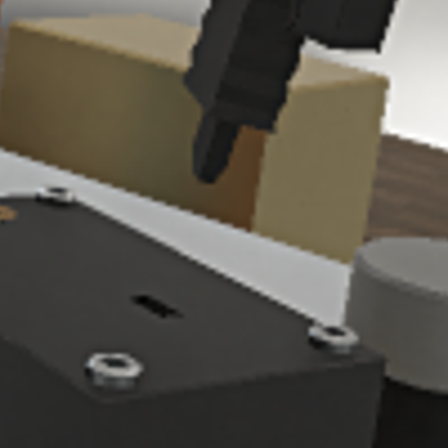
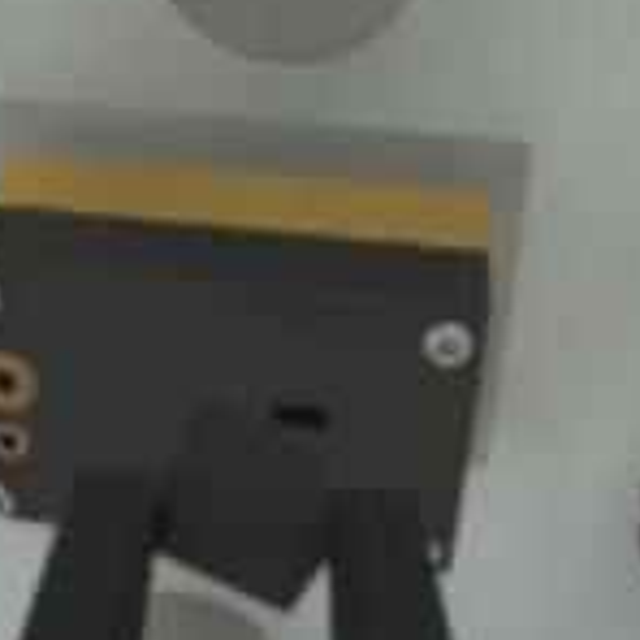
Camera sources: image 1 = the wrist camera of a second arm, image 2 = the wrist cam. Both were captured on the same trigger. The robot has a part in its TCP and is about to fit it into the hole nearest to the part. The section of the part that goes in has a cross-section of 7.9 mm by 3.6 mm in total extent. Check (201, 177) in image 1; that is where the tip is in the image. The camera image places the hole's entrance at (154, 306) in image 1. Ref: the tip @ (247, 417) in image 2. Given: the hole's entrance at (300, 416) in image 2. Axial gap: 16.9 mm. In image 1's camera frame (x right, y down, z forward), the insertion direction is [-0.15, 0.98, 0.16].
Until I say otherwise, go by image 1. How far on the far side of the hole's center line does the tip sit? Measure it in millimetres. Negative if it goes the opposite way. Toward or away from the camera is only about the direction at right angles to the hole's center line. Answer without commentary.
11
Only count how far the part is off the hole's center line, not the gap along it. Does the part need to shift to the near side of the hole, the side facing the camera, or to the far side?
near
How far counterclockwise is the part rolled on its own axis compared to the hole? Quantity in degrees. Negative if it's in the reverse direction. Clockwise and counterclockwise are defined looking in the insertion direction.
-26
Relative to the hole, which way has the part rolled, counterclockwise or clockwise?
Clockwise
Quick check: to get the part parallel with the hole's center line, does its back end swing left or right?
Left
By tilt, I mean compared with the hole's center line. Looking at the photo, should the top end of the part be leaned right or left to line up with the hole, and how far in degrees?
Left, 10°
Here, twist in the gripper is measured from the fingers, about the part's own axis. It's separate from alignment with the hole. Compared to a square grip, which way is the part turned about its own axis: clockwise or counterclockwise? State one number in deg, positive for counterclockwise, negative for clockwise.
-25
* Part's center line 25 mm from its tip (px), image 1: (256, 18)
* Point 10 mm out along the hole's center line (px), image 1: (164, 238)
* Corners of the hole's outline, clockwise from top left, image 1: (126, 297), (148, 295), (183, 314), (161, 317)
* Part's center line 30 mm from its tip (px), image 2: (243, 536)
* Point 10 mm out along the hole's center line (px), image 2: (292, 455)
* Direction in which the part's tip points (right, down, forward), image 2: [0.07, -0.32, 0.94]
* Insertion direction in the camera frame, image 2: [0.20, -0.43, 0.88]
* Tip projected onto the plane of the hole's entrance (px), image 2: (264, 353)
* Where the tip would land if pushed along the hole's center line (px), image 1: (185, 286)
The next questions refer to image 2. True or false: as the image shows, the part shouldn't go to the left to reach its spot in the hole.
True
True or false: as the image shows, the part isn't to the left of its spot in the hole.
False
